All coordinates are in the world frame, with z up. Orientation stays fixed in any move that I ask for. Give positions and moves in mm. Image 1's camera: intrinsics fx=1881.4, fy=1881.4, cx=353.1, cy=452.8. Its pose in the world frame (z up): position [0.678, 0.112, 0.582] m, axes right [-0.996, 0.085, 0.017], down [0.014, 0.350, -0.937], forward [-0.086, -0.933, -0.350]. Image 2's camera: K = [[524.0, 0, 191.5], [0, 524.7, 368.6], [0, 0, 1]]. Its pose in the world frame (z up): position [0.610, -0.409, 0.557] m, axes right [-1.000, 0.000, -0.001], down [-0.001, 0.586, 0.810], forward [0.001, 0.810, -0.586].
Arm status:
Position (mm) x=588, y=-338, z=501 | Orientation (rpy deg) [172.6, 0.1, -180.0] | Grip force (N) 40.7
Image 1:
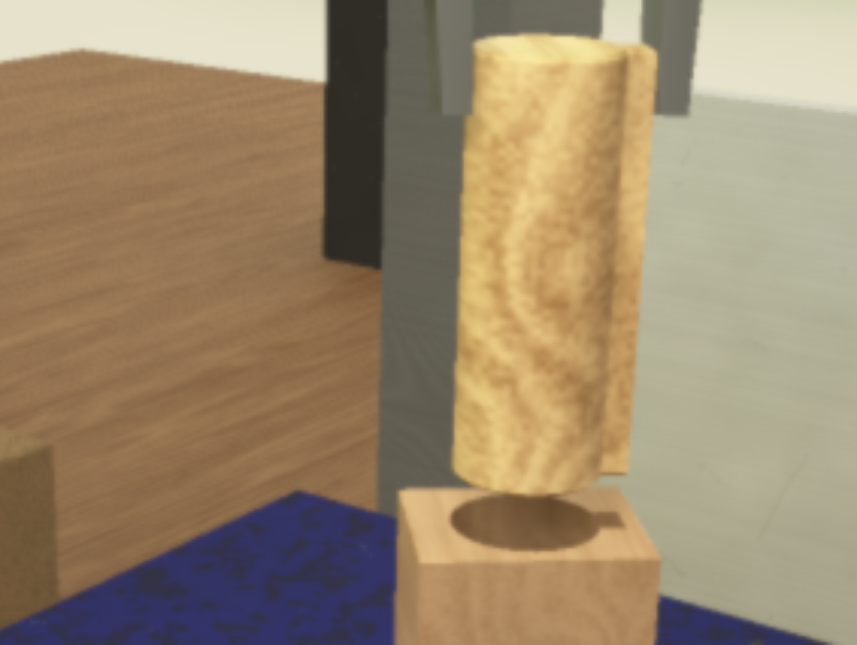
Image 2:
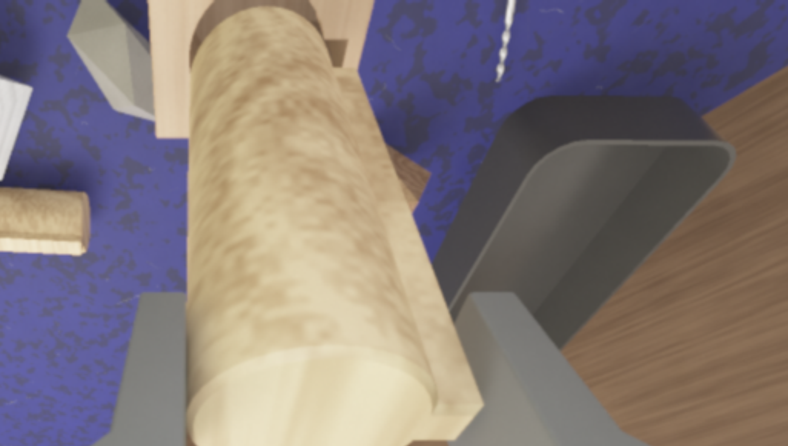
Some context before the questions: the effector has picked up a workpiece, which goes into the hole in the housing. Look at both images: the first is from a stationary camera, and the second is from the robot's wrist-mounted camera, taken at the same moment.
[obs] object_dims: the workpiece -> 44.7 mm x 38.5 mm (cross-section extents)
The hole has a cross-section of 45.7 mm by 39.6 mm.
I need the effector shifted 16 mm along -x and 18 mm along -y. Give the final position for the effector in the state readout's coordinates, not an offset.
x=572, y=-356, z=501

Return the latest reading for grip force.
40.7 N
